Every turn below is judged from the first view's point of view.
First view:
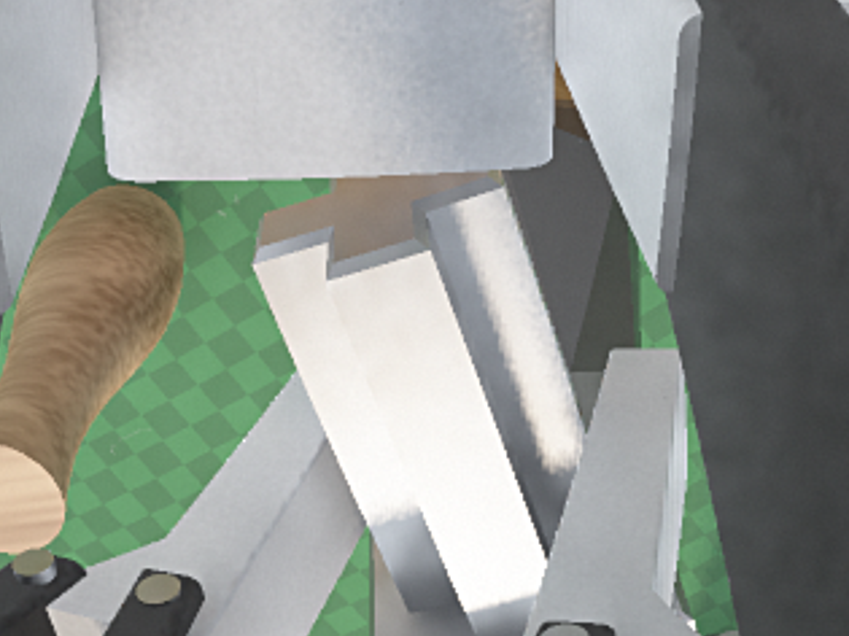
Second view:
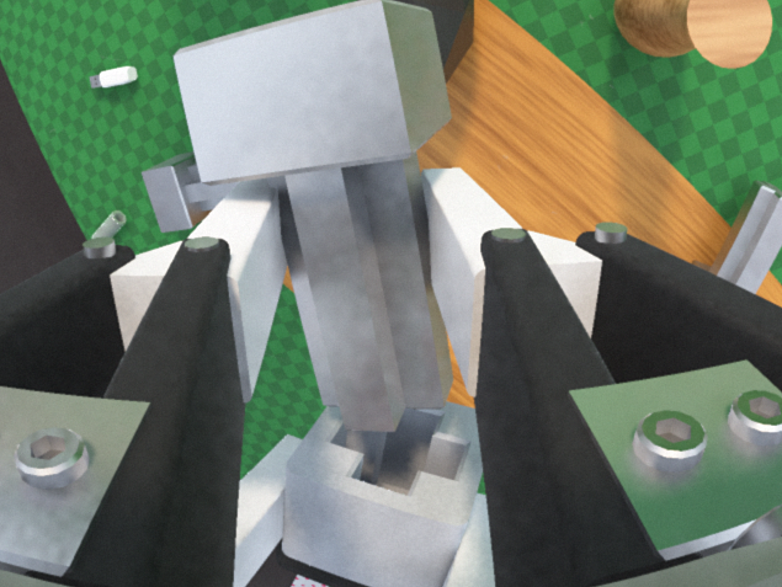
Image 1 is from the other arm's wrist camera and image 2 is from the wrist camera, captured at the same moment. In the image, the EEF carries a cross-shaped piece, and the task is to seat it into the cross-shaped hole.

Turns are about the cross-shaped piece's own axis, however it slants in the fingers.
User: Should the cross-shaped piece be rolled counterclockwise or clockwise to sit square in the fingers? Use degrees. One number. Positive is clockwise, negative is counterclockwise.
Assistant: 19.6
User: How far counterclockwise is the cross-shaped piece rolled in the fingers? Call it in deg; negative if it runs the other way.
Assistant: 19.6
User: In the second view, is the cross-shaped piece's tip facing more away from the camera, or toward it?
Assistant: Away
